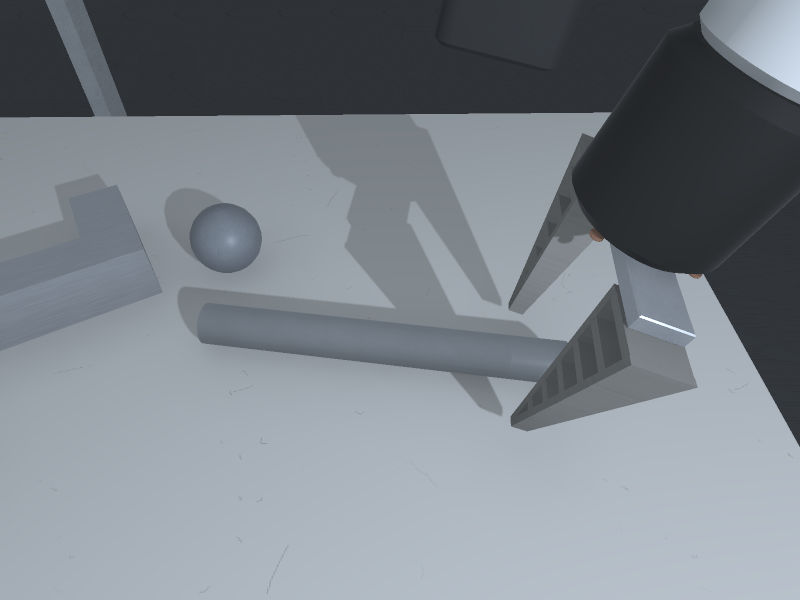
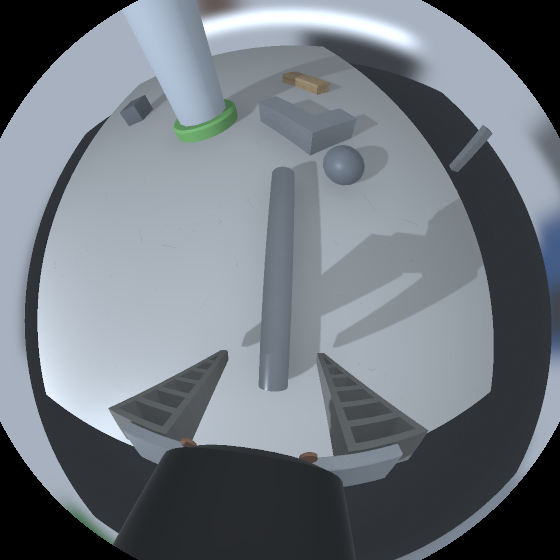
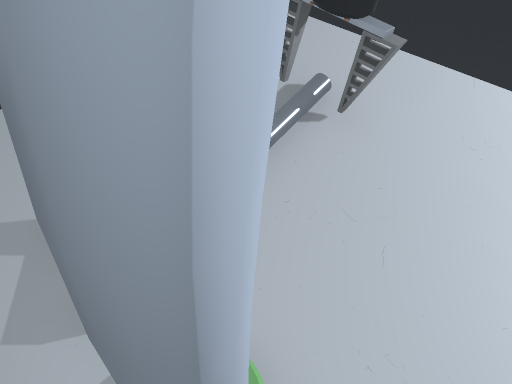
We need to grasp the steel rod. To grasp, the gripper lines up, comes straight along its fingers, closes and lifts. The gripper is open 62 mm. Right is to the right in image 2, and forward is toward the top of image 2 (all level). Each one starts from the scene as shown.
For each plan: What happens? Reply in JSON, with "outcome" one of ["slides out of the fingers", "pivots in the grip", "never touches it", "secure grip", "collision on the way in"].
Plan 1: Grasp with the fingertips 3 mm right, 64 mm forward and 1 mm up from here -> {"outcome": "secure grip"}
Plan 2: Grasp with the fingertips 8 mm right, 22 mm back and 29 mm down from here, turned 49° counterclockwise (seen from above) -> {"outcome": "collision on the way in"}
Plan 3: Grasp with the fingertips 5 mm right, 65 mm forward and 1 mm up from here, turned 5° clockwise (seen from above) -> {"outcome": "secure grip"}
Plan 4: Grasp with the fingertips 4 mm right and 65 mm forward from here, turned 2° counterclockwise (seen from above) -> {"outcome": "secure grip"}
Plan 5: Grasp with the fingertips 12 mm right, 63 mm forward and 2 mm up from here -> {"outcome": "secure grip"}
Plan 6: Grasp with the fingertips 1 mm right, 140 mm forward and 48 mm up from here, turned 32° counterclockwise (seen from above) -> {"outcome": "never touches it"}
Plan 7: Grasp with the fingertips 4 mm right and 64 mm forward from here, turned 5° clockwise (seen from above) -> {"outcome": "secure grip"}
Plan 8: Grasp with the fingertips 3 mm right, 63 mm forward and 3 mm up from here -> {"outcome": "secure grip"}
